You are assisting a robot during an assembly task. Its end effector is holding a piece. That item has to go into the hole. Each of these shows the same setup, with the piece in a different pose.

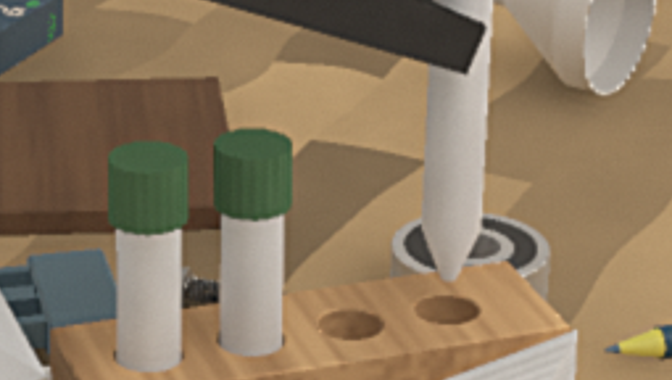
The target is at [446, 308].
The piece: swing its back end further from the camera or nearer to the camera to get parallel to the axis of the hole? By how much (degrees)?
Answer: 10° nearer
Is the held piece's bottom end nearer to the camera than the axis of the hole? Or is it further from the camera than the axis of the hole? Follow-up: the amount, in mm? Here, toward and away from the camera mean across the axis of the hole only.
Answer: 4 mm further
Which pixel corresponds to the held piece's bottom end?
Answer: [448, 278]
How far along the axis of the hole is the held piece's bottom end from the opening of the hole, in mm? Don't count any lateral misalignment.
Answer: 5 mm

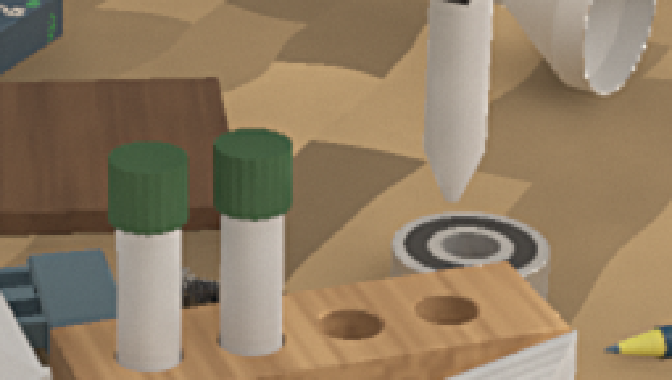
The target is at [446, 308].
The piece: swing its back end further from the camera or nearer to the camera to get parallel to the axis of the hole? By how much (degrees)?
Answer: 1° further
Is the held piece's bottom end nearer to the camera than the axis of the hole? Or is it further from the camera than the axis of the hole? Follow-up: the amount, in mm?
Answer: 3 mm nearer
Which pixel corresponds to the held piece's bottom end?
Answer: [451, 198]
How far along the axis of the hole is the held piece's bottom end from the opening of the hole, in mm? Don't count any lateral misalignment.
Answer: 27 mm

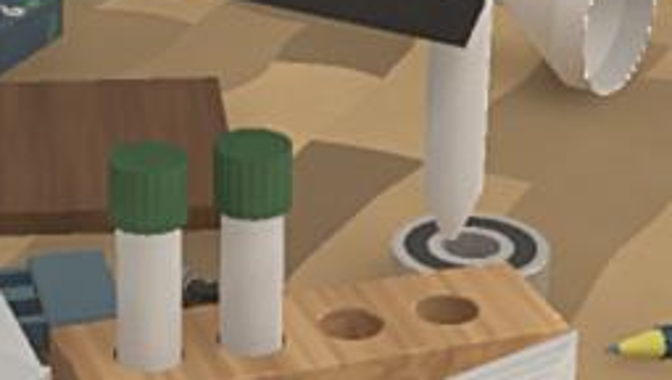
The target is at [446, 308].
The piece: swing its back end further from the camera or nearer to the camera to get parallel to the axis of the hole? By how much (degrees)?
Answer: 0°
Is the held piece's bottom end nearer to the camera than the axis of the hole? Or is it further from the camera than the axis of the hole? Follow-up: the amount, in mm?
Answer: 0 mm
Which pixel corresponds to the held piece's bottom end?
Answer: [449, 236]
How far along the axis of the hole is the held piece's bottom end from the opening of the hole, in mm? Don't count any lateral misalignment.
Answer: 17 mm

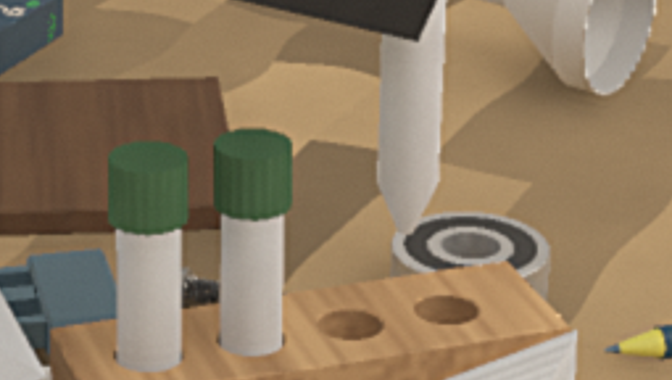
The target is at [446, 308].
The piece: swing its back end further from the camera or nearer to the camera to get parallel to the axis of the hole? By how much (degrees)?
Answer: 0°
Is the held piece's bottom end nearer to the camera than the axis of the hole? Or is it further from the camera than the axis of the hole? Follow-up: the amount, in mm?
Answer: 1 mm nearer
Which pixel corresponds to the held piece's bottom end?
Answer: [405, 231]
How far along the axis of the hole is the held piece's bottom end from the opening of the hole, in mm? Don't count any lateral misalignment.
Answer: 18 mm

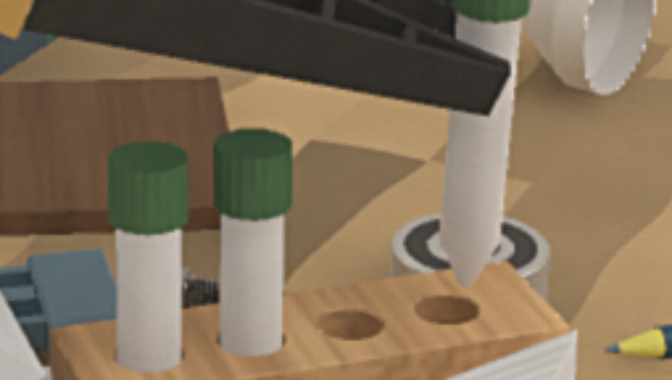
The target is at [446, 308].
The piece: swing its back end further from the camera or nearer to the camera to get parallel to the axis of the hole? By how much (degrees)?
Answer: 6° further
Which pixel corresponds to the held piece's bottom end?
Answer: [465, 282]
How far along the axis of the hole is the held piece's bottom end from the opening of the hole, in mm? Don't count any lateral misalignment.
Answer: 6 mm
